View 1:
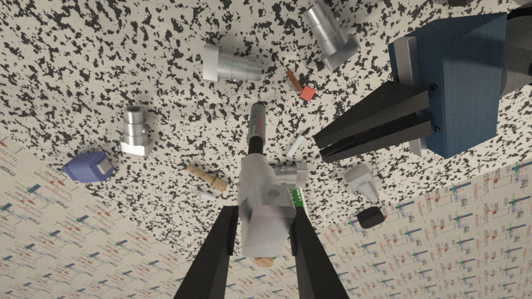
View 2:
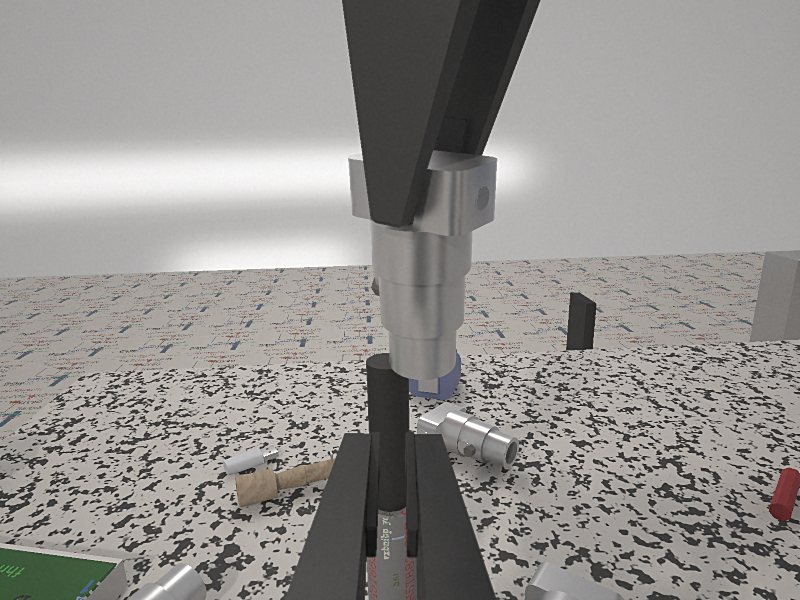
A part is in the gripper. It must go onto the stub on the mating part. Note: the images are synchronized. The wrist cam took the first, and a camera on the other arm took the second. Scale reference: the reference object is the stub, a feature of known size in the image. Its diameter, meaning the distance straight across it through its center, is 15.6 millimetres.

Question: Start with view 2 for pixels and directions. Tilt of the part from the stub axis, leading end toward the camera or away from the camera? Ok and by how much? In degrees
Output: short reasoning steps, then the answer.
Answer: If it were straight, the part would be seen about 67° from end-on
It's seen about 58° from end-on
Its rear end leans 67 - 58 = 9° toward the camera, so its leading end points away from the camera
Answer: 9 deg away
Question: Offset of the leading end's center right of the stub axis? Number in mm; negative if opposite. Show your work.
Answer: Leading end at (422, 361), stub at (387, 360)
Gap along the axis ≈ 2.4 mm
Pushed straight on, it lands at (422, 368)
Its miss has a component of 35.3 px right
Scale that way ≈ 2.77 px/mm
Offset = 35.3 / 2.77 = 12.7 mm
Answer: 12.7
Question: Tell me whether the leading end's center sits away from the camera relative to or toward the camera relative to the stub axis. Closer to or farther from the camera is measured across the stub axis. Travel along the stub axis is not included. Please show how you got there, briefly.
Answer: View 2: leading end at (422, 361), stub at (387, 360)
View 1: leading end at (254, 164), stub at (253, 176)
Let g be the gap along the axis, d the offset away from view 2's camera, and s the offset to the right in view 2
s ≈ 12.7 mm
In view 2 it looks -0.8 mm out along the axis: 0.92 g + 0.38 d - 0.01 s = -0.8
In view 1 it looks -0.1 mm across the axis (right is positive): -0.86 d - 0.51 s = -0.1
Solving: g = 2.3 mm, d = -7.4 mm
Answer: toward
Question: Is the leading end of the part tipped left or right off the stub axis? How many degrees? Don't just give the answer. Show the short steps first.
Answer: Leading end at (422, 361)
50 mm back along its center line: (421, 225)
If it were straight, that would be at (421, 219)
The difference has a component of 1.4 px left
At about 3.13 px/mm, that's 1.4 / 3.13 = 0.4 mm
Its rear end leans asin(0.4 / 50) = 0° that way
Answer: 0 deg
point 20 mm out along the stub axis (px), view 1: (252, 192)
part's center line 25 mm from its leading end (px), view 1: (258, 183)
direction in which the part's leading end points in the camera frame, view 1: [-0.15, -0.50, 0.85]
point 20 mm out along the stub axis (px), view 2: (385, 308)
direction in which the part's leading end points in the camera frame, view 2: [0.03, 0.90, 0.43]
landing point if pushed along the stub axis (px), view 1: (254, 163)
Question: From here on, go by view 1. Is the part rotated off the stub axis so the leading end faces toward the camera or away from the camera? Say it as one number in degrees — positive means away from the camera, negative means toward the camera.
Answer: 4
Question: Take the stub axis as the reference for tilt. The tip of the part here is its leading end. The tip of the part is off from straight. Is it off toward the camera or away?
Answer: away
